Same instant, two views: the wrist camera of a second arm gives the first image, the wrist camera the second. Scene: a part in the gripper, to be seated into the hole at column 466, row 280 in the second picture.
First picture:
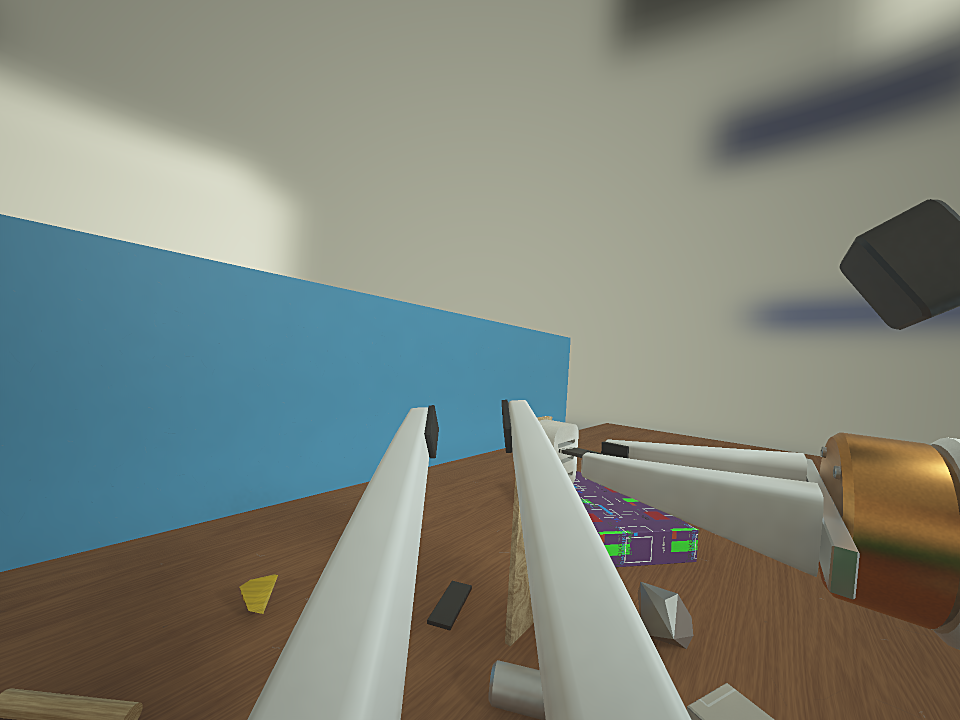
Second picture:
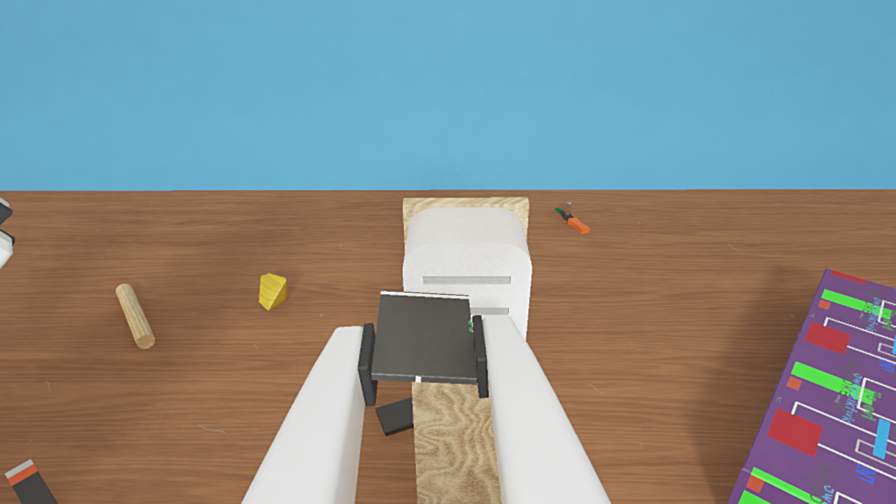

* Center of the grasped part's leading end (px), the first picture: (566, 449)
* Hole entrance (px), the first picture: (566, 443)
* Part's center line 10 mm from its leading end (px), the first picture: (582, 453)
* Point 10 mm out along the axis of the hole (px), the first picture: (581, 446)
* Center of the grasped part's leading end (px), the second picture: (424, 295)
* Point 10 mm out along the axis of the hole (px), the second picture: (467, 301)
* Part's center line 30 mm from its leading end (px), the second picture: (424, 373)
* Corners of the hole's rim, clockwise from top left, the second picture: (422, 275), (511, 275), (510, 284), (422, 284)
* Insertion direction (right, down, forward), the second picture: [0.01, -0.52, 0.85]
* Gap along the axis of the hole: 5.6 mm
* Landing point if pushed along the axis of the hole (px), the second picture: (425, 283)
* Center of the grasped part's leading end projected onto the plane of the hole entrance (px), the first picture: (558, 447)
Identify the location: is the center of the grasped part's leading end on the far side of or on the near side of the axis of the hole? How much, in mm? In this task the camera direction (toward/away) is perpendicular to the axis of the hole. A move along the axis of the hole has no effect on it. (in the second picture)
Far side, 1.4 mm
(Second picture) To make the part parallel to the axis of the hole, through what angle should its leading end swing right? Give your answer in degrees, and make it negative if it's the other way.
2
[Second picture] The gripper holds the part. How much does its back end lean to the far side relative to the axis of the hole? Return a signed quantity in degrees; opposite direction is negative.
1
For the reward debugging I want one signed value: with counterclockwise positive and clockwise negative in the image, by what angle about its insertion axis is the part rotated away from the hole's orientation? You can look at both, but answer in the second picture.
-5°
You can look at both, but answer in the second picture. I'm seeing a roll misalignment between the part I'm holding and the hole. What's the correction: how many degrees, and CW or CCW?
5° CCW
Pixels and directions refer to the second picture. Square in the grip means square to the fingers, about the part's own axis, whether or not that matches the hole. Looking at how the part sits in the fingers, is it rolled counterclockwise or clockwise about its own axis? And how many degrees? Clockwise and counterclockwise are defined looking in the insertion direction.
Clockwise, 9 deg
